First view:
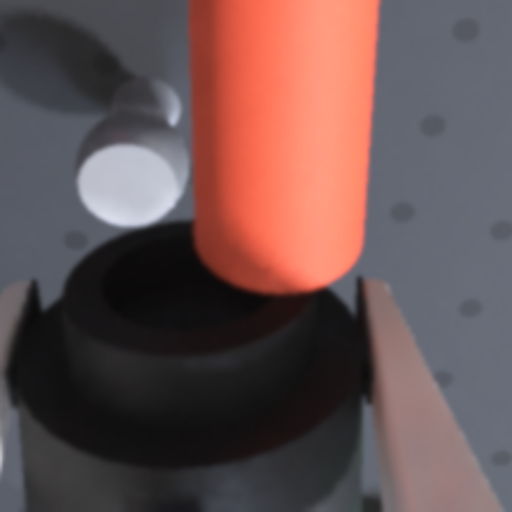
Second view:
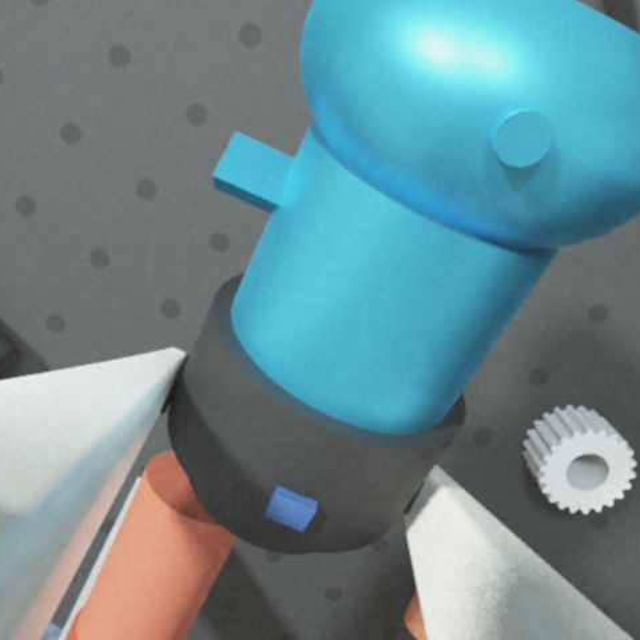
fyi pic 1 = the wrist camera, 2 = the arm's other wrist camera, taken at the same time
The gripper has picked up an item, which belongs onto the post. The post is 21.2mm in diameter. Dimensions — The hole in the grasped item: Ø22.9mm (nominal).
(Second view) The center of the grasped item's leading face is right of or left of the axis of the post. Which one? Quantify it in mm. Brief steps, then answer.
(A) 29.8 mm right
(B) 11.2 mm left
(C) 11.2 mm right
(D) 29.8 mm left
Leading end at [269, 480], post at [200, 485]
Gap along the axis ≈ 7.1 mm
Pushed straight on, it lands at [254, 510]
Its miss has a component of 59.5 px right
Scale that way ≈ 5.3 px/mm
Offset = 59.5 / 5.3 = 11.2 mm
=> C
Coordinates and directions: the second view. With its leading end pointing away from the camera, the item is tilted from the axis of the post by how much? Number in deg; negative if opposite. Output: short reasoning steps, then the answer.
If it were straight, the item would be seen about 61° from end-on
It's seen about 49° from end-on
Its tail end leans 61 - 49 = 12° toward the camera, so its leading end points away from the camera
=> 12
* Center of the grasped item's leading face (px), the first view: [190, 278]
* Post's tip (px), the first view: [278, 232]
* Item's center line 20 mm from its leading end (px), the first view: [194, 413]
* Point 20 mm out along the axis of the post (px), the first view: [276, 349]
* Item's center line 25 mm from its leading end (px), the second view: [325, 380]
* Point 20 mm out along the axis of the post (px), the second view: [242, 397]
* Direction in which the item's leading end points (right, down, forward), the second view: [-0.39, 0.79, 0.47]
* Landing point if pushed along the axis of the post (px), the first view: [189, 234]
